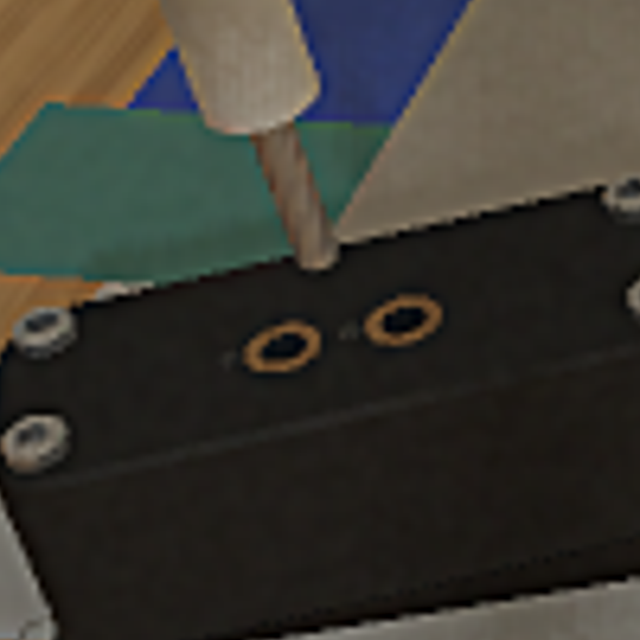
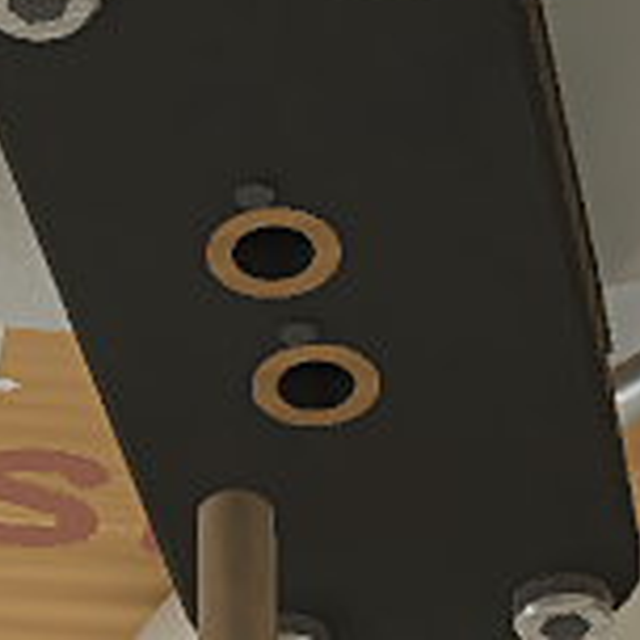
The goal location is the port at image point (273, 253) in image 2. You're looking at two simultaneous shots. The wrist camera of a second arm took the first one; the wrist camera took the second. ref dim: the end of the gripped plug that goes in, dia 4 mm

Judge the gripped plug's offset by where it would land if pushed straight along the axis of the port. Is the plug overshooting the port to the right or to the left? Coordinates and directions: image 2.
left

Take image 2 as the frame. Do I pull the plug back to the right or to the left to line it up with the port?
right

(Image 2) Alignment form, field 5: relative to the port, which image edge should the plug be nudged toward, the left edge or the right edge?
Right edge

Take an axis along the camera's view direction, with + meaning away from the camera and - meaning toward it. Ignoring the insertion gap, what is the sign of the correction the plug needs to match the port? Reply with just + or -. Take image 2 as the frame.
-
